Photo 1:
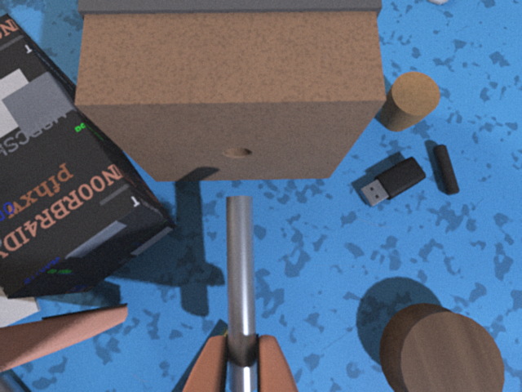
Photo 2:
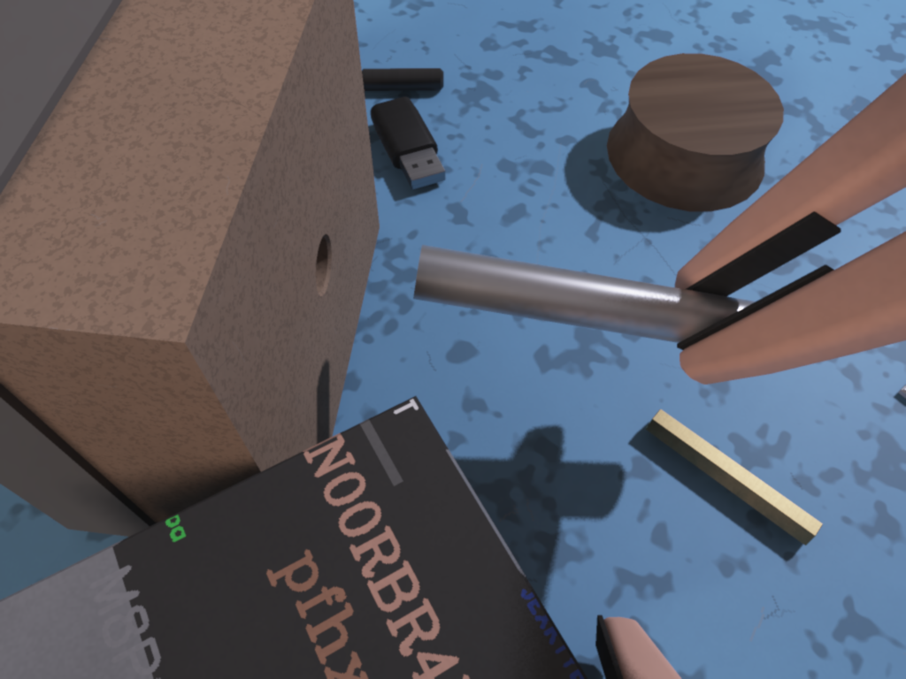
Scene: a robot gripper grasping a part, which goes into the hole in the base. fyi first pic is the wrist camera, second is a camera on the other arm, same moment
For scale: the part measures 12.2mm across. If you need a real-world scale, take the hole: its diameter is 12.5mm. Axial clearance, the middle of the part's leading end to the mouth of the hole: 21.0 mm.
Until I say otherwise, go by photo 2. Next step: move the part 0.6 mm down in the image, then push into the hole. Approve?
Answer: No. Swing the part's back end 3.8° up in the image and 5.7° towards the camera, pivoting on its tip. Then make that move, and push it straight in.
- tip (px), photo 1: [239, 197]
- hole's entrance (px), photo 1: [237, 153]
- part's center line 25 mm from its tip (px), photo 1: [240, 253]
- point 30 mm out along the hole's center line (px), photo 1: [237, 216]
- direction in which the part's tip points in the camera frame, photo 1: [-0.03, -0.99, 0.11]
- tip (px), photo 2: [417, 271]
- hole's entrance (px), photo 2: [323, 265]
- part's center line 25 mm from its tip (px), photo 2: [527, 290]
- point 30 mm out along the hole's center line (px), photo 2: [457, 278]
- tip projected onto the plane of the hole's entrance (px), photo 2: [324, 262]
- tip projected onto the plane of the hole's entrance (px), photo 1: [238, 153]
